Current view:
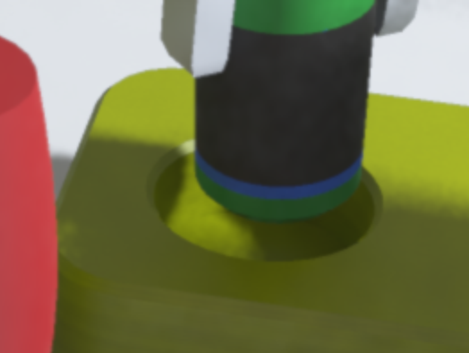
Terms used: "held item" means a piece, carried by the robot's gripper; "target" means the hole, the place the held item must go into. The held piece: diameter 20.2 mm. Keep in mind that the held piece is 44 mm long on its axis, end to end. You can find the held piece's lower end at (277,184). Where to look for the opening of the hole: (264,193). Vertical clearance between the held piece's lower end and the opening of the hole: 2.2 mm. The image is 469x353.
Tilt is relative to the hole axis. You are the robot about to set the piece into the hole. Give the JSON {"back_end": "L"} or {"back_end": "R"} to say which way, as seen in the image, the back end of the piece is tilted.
{"back_end": "L"}
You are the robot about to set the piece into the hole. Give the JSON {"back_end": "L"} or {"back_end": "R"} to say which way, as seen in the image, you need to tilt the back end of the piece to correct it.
{"back_end": "R"}
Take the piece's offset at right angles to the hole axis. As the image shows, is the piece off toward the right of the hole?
Yes
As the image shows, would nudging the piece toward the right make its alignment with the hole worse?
Yes
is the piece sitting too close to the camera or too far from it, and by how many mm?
too close to the camera, 1.5 mm
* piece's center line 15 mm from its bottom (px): (282,72)
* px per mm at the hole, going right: 8.1
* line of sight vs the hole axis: 58.4 degrees
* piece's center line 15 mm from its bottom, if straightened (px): (289,70)
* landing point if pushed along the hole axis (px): (275,200)
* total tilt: 4.0 degrees
